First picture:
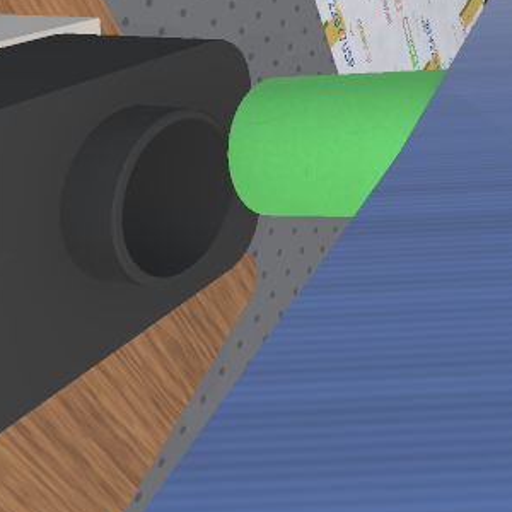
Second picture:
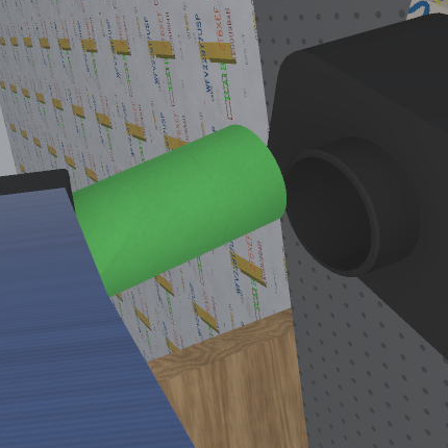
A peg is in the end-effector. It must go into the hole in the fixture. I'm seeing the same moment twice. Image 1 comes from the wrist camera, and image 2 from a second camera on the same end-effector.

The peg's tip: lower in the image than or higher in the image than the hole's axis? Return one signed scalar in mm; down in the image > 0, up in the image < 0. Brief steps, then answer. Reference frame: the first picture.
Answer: Tip at [275, 145], hole at [181, 196]
Gap along the axis ≈ 3.2 mm
Pushed straight in, it lands at [258, 143]
Its miss has a component of 59.0 px up in the image
Scale that way ≈ 6.85 px/mm
Offset = 59.0 / 6.85 = 8.6 mm
Answer: -8.6

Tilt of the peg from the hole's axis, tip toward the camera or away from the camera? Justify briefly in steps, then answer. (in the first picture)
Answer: If it were straight, the peg would be seen about 56° from end-on
It's seen about 52° from end-on
Its back end leans 56 - 52 = 4° toward the camera, so its tip points away from the camera
Answer: away

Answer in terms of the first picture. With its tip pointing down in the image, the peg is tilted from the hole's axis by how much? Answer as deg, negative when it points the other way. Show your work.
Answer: Tip at [275, 145]
20 mm back along its center line: [383, 143]
If it were straight, that would be at [386, 154]
The difference has a component of 10.2 px up in the image
At about 6.7 px/mm, that's 10.2 / 6.7 = 1.5 mm
Its back end leans asin(1.5 / 20) = 4° that way, so its tip points down in the image
Answer: 4

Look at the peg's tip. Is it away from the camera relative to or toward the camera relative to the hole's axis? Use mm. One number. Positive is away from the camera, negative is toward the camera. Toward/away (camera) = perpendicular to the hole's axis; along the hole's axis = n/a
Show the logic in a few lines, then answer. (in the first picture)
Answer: The first picture: tip at [275, 145], hole at [181, 196]
The second picture: tip at [251, 173], hole at [325, 213]
Let g be the gap along the axis, d the offset away from the first picture's camera, and s the offset downward in the first picture
s ≈ -8.6 mm
In the first picture it looks 12.1 mm out along the axis: 0.78 g + 0.63 d + 0.02 s = 12.1
In the second picture it looks -12.7 mm across the axis (down is positive): -0.96 d - 0.27 s = -12.7
Solving: g = 3.1 mm, d = 15.6 mm
Answer: 15.6
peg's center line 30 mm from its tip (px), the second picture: [123, 229]
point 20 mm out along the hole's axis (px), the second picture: [231, 246]
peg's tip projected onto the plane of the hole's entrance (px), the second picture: [264, 168]
